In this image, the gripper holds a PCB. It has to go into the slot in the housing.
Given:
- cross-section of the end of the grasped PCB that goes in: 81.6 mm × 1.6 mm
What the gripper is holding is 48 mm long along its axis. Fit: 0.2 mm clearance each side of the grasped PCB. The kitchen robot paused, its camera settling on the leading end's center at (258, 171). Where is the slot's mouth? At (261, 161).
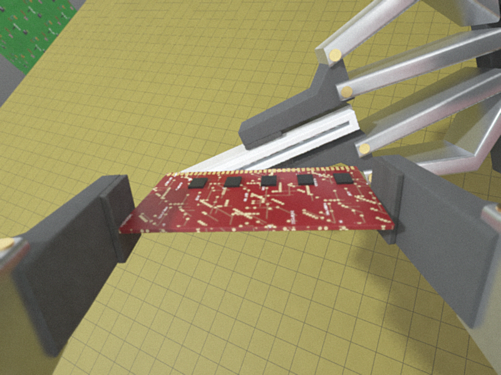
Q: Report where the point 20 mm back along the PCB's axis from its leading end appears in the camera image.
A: (255, 190)
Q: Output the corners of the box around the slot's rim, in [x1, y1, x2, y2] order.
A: [181, 122, 347, 197]
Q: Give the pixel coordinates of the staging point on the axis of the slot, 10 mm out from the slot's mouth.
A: (262, 168)
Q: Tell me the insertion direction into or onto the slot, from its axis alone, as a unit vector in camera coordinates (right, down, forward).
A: [-0.02, -0.38, 0.93]
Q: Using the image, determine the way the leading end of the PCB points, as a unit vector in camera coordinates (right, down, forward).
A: [0.08, -0.41, 0.91]
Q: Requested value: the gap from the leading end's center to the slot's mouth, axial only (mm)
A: 4.4
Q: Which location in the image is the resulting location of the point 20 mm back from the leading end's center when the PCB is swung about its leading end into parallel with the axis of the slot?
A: (261, 188)
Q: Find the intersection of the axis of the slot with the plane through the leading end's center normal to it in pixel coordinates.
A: (262, 164)
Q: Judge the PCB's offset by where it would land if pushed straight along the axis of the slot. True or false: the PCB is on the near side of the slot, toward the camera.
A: False
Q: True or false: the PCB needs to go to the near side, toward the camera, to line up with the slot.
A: True
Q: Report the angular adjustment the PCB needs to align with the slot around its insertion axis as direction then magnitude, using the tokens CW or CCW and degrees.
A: CCW 20
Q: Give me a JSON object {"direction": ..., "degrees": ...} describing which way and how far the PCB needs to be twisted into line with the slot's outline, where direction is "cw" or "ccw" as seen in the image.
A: {"direction": "ccw", "degrees": 20}
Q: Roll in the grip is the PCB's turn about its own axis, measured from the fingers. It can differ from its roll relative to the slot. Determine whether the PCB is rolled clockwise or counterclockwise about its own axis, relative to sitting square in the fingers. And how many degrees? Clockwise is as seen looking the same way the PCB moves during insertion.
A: 0°
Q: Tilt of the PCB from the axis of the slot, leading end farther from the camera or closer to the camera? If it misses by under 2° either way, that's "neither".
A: neither
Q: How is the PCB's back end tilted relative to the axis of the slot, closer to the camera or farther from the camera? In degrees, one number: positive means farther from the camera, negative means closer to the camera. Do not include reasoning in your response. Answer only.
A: 1
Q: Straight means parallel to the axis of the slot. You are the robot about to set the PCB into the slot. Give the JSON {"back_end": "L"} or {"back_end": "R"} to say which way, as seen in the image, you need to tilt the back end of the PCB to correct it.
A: {"back_end": "R"}
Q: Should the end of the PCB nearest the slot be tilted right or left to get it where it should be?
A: left
